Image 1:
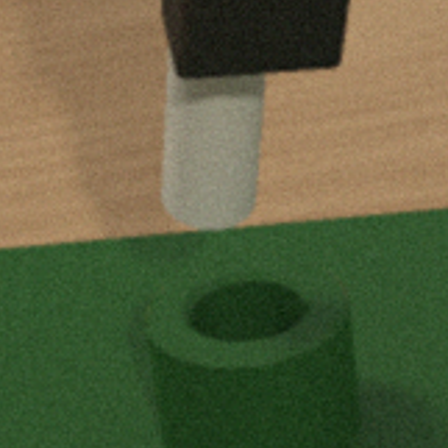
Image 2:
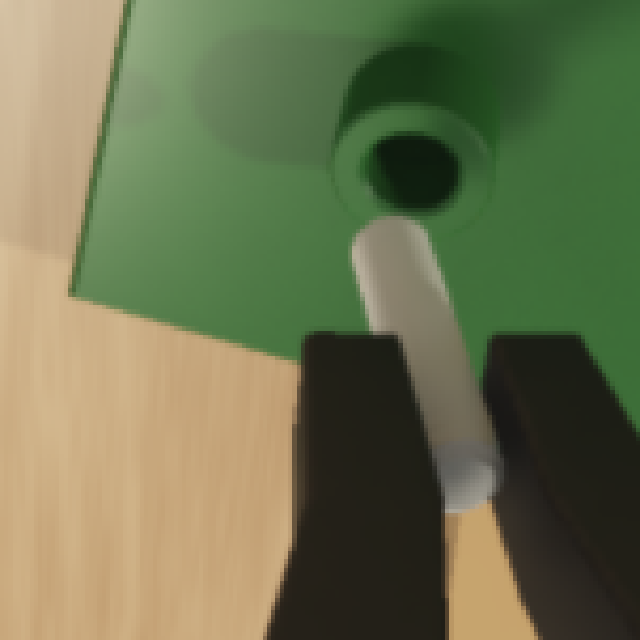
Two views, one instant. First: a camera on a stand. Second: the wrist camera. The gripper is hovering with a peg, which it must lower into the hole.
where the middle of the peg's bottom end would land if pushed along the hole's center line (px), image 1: [220, 303]
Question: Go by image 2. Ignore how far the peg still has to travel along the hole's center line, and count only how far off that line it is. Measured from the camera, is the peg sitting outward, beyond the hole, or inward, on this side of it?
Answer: Outward
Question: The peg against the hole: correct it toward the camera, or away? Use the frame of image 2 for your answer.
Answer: toward the camera
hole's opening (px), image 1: [246, 305]
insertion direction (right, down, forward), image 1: [0.10, 0.86, 0.51]
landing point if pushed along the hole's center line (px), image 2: [398, 190]
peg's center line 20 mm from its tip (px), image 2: [430, 380]
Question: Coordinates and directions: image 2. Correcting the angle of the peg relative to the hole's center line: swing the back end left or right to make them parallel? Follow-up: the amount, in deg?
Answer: 15 deg left
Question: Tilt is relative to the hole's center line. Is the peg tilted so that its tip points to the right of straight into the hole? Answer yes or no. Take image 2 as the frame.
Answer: no
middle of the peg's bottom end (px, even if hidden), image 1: [208, 206]
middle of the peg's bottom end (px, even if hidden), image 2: [388, 244]
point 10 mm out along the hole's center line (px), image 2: [399, 241]
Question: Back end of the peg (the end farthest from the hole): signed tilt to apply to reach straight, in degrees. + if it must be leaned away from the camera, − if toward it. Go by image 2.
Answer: 7°
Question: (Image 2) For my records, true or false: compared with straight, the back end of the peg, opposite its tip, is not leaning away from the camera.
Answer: True
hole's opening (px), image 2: [411, 175]
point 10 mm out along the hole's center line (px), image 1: [232, 187]
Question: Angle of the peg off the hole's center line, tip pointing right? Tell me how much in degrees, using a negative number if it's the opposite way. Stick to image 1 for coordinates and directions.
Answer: -8
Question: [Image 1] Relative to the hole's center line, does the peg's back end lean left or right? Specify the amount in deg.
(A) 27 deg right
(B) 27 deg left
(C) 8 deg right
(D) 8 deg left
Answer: C
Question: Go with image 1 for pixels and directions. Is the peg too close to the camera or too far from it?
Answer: Too far
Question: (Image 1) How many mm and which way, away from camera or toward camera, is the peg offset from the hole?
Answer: 0.8 mm away from the camera.
